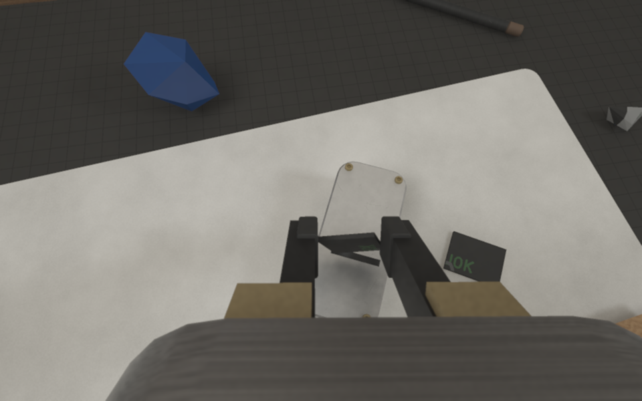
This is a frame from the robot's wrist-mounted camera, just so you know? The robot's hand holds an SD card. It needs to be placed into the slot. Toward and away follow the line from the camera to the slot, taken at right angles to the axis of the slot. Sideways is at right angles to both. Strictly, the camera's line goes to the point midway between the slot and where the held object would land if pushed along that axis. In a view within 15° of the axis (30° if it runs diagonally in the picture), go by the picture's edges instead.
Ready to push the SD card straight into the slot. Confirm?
Not yet. Tilt the SD card's top 13° to the right and 11° further from the camera, pivoting on its lower end. Roll it 16° clockwise, as seen from its top. Move the SD card 0.0006 m nearer to the camera. Then guide it straight in.
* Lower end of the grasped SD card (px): (358, 249)
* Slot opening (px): (355, 256)
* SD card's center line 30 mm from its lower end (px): (346, 237)
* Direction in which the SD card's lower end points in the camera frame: [0.26, 0.28, 0.92]
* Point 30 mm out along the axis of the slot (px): (362, 239)
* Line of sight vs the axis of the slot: 15°
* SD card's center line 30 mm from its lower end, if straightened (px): (366, 230)
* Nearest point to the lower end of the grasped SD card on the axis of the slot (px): (357, 250)
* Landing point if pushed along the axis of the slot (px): (356, 255)
